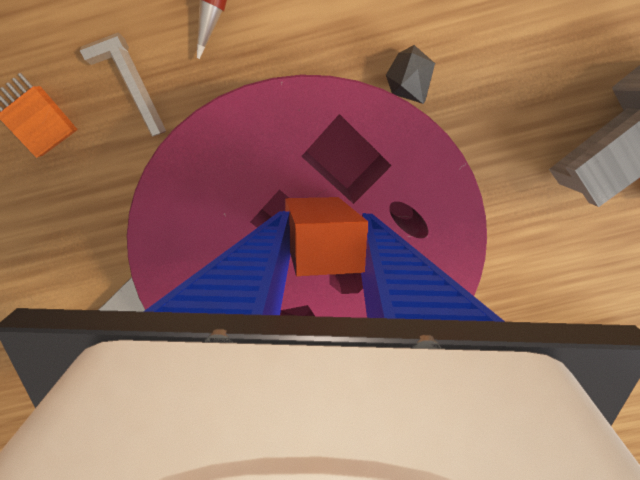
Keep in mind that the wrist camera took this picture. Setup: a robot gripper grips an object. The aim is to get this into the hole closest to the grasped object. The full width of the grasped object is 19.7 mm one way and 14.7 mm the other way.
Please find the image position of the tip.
(312, 217)
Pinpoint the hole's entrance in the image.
(287, 224)
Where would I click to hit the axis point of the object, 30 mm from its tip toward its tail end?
(326, 239)
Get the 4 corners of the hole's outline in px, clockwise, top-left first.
(279, 189), (323, 226), (294, 257), (249, 222)
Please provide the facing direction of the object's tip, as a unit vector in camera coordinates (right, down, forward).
[-0.16, -0.27, 0.95]
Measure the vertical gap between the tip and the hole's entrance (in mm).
2.1 mm
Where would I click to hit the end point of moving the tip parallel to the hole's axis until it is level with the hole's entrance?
(312, 215)
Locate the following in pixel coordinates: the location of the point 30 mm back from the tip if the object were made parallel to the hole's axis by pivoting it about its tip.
(314, 251)
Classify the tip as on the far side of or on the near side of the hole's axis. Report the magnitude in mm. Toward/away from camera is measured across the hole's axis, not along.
Near side, 3.9 mm
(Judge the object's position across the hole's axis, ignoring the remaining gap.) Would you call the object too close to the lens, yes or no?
Yes
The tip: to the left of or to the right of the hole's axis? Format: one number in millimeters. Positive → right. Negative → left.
9.4
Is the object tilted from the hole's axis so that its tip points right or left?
Left
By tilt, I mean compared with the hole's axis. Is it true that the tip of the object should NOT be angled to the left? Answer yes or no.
yes
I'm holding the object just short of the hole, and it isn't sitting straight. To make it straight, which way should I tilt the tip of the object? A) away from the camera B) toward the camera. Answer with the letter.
B
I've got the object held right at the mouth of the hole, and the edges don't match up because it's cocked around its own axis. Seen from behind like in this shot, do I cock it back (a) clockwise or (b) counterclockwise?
a
